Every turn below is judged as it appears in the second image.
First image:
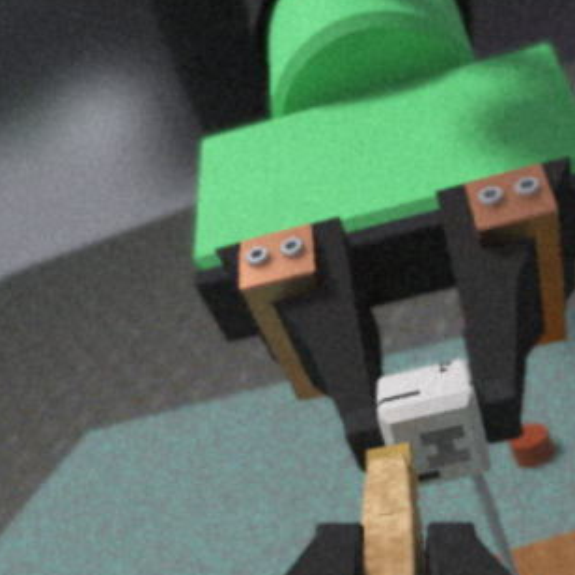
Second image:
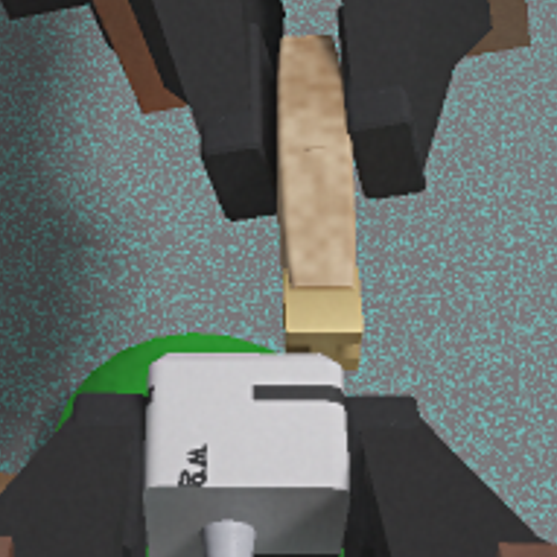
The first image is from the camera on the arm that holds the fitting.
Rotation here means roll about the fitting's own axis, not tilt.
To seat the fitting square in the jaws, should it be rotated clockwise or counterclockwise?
Counterclockwise

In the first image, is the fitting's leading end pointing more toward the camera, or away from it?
Away
